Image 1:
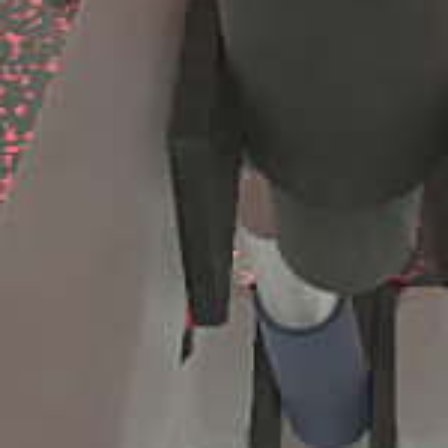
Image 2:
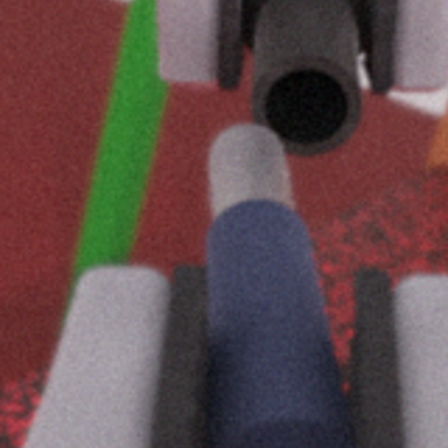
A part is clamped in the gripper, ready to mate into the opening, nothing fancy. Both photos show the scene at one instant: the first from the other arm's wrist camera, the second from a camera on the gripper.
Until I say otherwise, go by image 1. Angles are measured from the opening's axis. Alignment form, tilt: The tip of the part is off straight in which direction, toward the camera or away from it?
The tip is off straight by 5° away from the camera.
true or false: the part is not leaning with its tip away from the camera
false
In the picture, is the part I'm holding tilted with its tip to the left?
Yes
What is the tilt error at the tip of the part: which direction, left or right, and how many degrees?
Left, 5°
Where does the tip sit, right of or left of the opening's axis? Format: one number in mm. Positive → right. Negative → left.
-5.0
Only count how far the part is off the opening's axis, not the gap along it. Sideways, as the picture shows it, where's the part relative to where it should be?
Too far left
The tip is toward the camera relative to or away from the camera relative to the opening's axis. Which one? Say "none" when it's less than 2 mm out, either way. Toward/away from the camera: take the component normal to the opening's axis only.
away
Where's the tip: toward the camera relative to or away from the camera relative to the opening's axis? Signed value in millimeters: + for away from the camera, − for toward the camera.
3.7
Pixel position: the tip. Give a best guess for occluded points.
(276, 201)
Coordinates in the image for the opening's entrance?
(345, 224)
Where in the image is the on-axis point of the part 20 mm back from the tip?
(304, 307)
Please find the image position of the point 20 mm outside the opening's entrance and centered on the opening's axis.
(344, 314)
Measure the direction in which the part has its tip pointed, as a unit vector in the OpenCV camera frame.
[-0.09, -0.62, -0.78]
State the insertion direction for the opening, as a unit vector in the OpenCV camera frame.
[-0.01, -0.56, -0.83]
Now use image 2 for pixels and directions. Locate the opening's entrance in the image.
(306, 107)
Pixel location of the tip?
(246, 157)
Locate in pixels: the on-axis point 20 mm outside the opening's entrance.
(306, 224)
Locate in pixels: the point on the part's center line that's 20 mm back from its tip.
(259, 267)
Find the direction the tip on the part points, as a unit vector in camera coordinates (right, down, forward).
[-0.06, -0.51, 0.86]
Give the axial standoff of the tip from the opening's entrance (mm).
3.8
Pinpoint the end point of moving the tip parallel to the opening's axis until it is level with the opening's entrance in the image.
(248, 137)
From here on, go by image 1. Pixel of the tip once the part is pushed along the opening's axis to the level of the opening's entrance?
(274, 181)
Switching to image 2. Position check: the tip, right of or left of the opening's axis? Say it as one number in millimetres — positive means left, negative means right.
5.2
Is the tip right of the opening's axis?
no
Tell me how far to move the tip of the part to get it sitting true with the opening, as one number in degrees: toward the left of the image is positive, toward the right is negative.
-5°
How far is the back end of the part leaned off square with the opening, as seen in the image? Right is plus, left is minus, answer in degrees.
5°
